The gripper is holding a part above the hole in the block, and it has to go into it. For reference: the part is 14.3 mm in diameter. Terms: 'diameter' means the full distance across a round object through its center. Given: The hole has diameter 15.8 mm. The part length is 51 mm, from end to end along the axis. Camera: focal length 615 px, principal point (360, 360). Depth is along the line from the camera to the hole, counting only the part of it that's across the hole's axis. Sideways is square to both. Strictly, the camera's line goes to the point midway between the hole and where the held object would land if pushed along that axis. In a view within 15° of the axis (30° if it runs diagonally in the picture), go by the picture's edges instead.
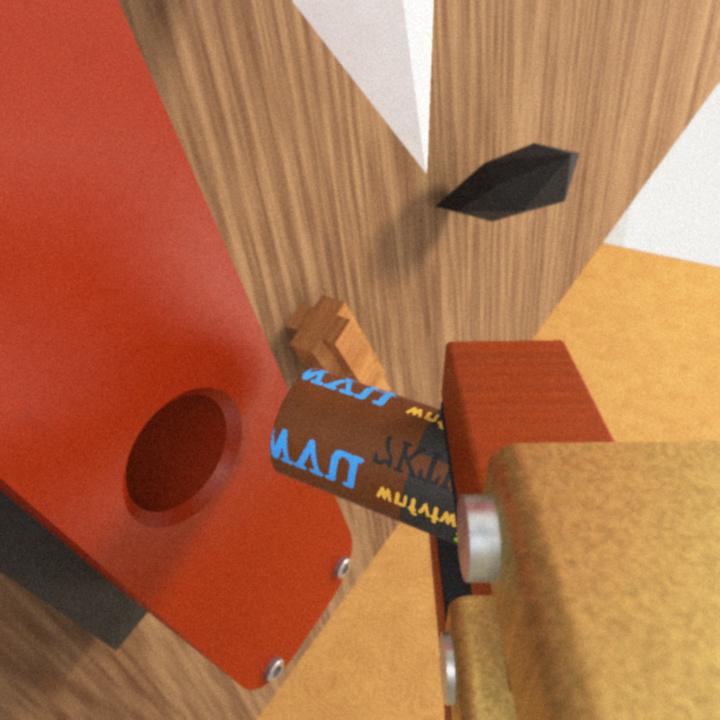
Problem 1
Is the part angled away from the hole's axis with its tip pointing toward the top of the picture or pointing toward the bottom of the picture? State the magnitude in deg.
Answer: 5° down
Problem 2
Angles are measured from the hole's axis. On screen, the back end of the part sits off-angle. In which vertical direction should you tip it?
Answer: Down
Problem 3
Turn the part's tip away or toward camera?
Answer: away
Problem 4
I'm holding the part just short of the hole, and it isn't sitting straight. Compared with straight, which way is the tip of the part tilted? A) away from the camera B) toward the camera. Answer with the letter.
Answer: B
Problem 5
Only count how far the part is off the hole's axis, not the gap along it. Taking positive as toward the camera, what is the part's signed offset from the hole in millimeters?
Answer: -5.9 mm
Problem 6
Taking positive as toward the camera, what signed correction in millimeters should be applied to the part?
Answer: +5.9 mm
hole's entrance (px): (187, 457)
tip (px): (297, 419)
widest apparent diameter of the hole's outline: 131 px
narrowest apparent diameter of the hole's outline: 82 px
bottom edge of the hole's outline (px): (155, 516)
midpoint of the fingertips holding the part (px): (487, 451)
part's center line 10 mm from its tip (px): (367, 445)
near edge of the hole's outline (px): (145, 440)
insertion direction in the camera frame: [-0.81, -0.30, 0.50]
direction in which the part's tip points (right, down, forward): [-0.90, -0.29, 0.33]
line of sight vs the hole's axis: 50°
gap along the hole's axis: 8.0 mm
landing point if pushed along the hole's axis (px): (253, 399)
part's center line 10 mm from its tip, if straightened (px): (360, 448)
